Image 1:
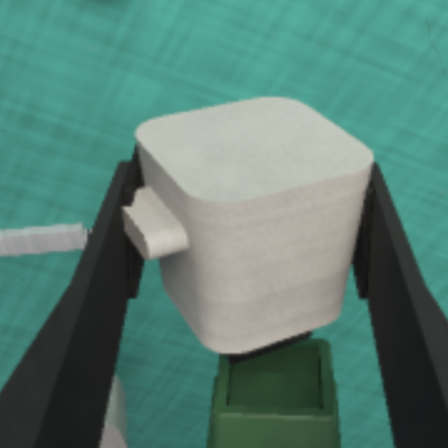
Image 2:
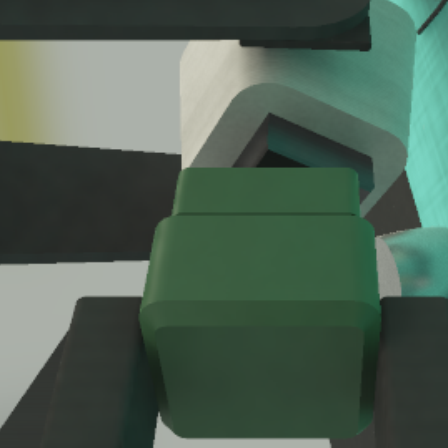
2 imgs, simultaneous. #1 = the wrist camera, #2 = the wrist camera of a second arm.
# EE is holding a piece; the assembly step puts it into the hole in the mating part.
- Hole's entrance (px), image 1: (275, 373)
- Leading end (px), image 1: (250, 326)
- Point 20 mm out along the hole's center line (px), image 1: (276, 284)
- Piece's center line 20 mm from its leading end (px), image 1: (250, 234)
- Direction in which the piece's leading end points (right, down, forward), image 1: [0.00, 0.93, 0.36]
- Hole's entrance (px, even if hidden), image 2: (271, 227)
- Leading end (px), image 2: (292, 207)
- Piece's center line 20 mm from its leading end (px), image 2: (294, 119)
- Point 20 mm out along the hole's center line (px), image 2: (276, 129)
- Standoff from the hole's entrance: 8.6 mm
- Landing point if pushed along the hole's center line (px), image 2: (291, 253)
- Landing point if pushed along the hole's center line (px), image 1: (249, 363)

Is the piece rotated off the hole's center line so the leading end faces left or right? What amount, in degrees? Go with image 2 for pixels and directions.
0 degrees

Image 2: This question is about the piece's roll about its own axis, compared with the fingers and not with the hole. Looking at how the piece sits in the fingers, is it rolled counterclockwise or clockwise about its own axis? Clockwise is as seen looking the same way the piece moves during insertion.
Counterclockwise

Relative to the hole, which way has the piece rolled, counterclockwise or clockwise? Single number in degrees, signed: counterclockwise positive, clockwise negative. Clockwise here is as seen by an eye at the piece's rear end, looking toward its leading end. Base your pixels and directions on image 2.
30

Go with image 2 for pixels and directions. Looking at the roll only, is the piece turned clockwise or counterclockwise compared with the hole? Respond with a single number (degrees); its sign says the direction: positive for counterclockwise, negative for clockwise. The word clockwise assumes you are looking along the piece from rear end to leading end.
30

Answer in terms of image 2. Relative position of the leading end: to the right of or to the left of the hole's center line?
Right

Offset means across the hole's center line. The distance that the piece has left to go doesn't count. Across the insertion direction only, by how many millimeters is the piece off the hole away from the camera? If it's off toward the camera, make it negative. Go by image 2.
+4.7 mm

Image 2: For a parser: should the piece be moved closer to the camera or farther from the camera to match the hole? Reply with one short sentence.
It should be moved closer to the camera.

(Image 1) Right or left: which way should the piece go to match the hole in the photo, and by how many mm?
Right, 4.8 mm

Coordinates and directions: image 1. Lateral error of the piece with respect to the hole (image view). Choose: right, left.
Left
